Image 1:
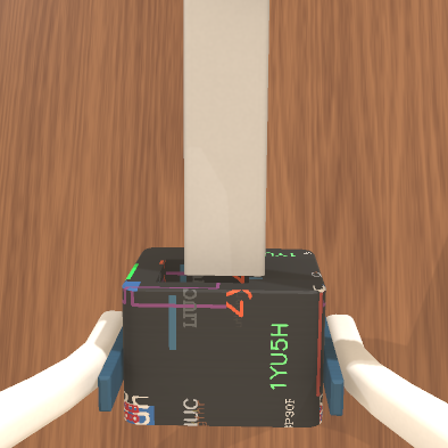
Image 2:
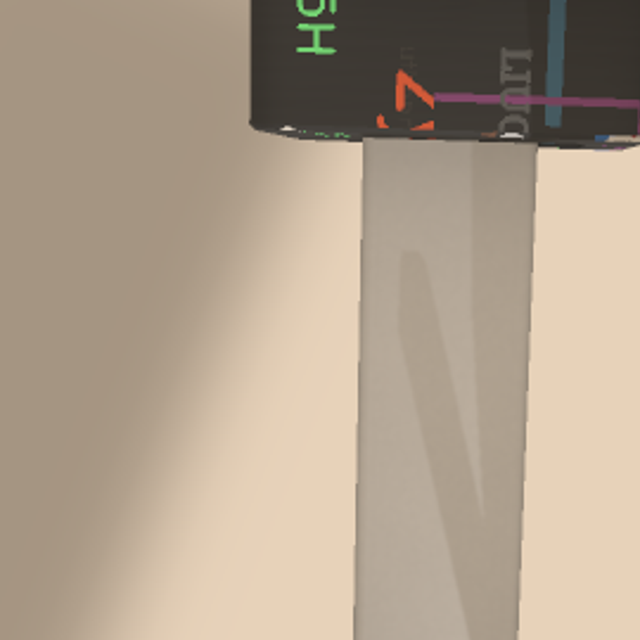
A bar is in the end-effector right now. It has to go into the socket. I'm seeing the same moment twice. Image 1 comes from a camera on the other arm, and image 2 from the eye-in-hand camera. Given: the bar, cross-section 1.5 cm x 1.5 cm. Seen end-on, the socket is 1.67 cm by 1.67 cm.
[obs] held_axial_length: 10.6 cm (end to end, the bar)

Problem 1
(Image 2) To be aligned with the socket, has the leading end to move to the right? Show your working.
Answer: Leading end at (452, 142), socket at (491, 143)
Gap along the axis ≈ 0.1 mm
Pushed straight in, it lands at (452, 141)
Its miss has a component of 39.1 px to the left
Scale that way ≈ 11.03 px/mm
Offset = 39.1 / 11.03 = 3.5 mm
So: yes
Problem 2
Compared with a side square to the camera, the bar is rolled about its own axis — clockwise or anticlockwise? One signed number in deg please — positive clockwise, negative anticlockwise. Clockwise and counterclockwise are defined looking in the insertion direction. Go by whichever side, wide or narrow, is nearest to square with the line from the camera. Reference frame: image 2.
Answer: -2
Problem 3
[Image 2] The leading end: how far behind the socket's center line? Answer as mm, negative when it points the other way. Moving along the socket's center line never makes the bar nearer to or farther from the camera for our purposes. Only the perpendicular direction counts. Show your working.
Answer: Image 2: leading end at (452, 142), socket at (491, 143)
Image 1: leading end at (225, 265), socket at (204, 270)
Let g be the gap along the axis, d the offset away from image 2's camera, and s the offset to the right in image 2
s ≈ -3.5 mm
In image 2 it looks 0.1 mm out along the axis: 1.0 g + 0.02 d = 0.1
In image 1 it looks 4.0 mm across the axis (right is positive): -1.0 d - 0.08 s = 4.0
Solving: g = 0.2 mm, d = -3.7 mm
So: -3.7
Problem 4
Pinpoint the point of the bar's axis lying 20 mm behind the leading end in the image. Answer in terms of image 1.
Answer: (226, 162)
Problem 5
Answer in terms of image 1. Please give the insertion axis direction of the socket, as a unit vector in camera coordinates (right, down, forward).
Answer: [-0.01, 0.98, 0.18]
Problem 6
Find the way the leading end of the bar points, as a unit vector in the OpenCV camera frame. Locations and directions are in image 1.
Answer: [-0.01, 0.98, 0.18]
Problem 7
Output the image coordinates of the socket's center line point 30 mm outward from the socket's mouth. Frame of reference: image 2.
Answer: (480, 464)
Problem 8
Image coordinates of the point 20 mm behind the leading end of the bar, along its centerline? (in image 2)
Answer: (445, 365)
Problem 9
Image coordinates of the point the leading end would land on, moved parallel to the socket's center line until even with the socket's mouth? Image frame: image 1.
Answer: (225, 266)
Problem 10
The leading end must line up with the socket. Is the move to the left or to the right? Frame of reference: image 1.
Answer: left
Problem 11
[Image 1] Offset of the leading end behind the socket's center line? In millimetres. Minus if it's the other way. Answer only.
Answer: 3.3
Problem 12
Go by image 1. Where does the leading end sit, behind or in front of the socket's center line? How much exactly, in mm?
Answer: behind, 3.3 mm
